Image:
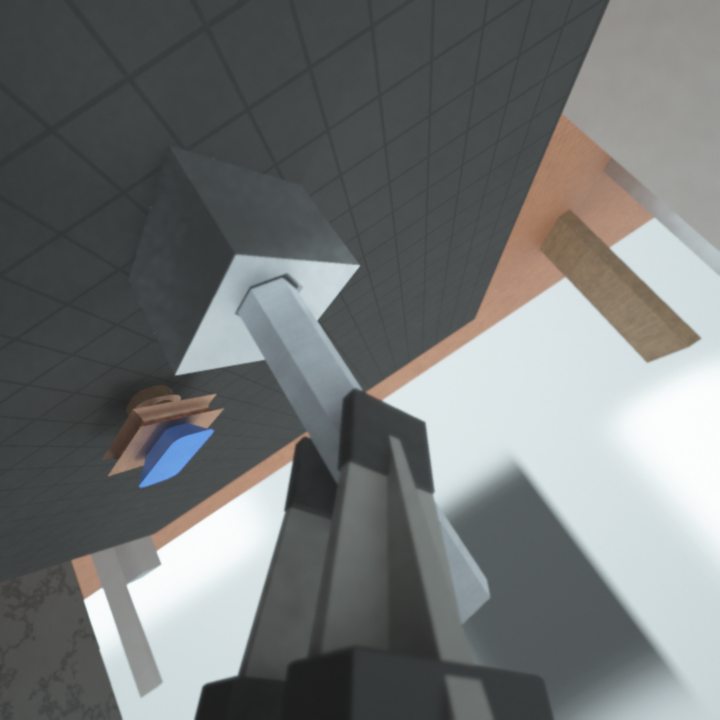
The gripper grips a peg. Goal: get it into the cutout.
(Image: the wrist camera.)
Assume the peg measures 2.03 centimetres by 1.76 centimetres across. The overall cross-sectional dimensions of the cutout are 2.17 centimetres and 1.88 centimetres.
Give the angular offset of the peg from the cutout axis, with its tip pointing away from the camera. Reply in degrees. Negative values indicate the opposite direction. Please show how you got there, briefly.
Tip at x=268, y=300
30 mm back along its center line: x=315, y=377
If it were straight, that would be at x=315, y=377
The difference has a component of 0.1 px further from the camera
At about 1.04 px/mm, that's 0.1 / 1.04 = 0.1 mm
Its rear end leans asin(0.1 / 30) = 0° that way
Final answer: 0
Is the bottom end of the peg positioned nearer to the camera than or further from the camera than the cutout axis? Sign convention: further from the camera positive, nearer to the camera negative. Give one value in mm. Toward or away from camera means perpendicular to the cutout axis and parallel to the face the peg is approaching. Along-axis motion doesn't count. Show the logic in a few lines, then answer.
Tip at x=268, y=300, cutout at x=270, y=299
Gap along the axis ≈ 0.2 mm
Pushed straight in, it lands at x=267, y=300
Its miss has a component of 0.9 px nearer to the camera
Scale that way ≈ 1.7 px/mm
Offset = 0.9 / 1.7 = 0.5 mm
Final answer: -0.5
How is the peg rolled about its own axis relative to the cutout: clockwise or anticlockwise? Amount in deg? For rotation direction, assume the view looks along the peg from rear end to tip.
0 deg
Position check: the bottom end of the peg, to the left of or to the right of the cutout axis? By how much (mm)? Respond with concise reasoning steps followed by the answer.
Tip at x=268, y=300, cutout at x=270, y=299
Gap along the axis ≈ 0.2 mm
Pushed straight in, it lands at x=267, y=300
Its miss has a component of 2.2 px to the left
Scale that way ≈ 3.17 px/mm
Offset = 2.2 / 3.17 = 0.7 mm
Final answer: left, 0.7 mm
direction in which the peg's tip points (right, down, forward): [-0.54, -0.80, 0.28]
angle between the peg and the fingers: 42 deg
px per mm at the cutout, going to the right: 3.2
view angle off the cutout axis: 59 deg
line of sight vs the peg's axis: 59 deg
